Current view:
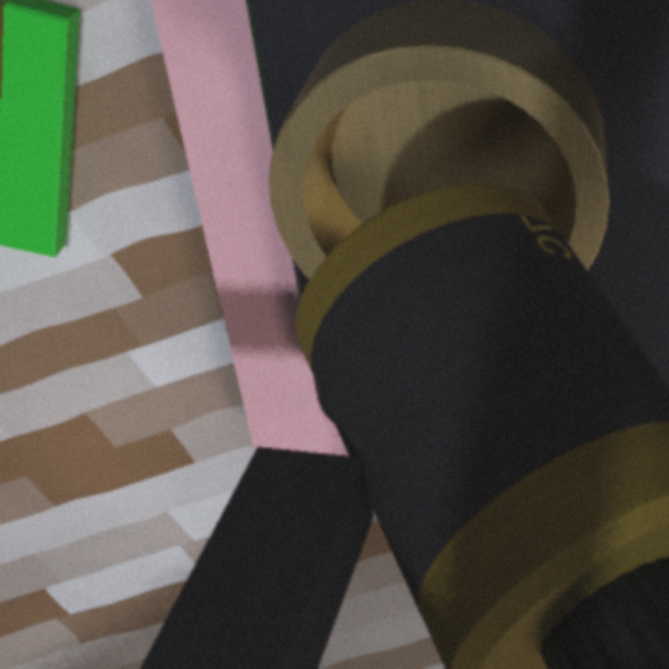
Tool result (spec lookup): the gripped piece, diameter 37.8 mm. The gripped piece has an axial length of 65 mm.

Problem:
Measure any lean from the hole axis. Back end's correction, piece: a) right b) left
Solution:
b
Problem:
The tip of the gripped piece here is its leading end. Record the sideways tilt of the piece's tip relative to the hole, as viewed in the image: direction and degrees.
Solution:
Left, 31°
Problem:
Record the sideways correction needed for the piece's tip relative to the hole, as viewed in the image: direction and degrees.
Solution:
Right, 31°
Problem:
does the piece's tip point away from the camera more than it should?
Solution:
no
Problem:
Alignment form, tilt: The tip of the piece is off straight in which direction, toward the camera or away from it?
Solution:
The tip is off straight by 10° toward the camera.
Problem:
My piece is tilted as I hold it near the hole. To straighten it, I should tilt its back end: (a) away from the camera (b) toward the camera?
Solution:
b
